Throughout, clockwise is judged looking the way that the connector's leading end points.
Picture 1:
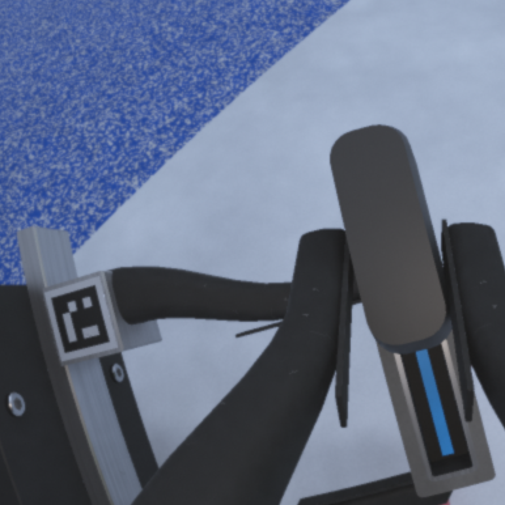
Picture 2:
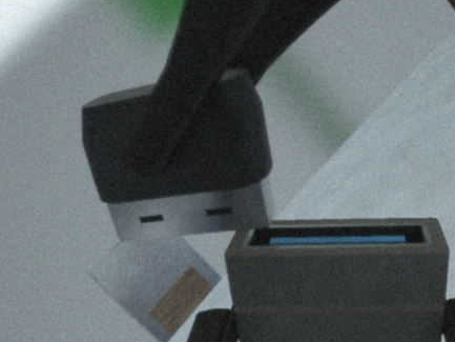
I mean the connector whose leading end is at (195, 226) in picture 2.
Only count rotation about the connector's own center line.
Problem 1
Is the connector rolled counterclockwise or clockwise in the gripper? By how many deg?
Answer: 11° counterclockwise
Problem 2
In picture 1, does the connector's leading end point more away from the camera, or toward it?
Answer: Away
